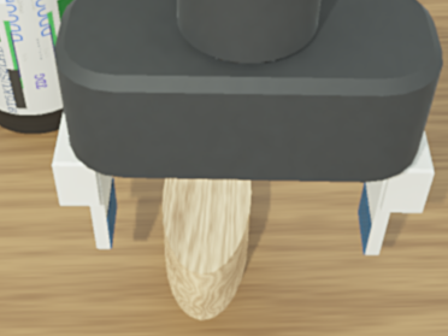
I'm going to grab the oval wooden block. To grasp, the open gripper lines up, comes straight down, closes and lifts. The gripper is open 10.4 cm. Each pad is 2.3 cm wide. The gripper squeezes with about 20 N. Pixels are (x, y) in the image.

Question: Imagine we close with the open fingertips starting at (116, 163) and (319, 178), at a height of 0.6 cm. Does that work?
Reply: Yes.
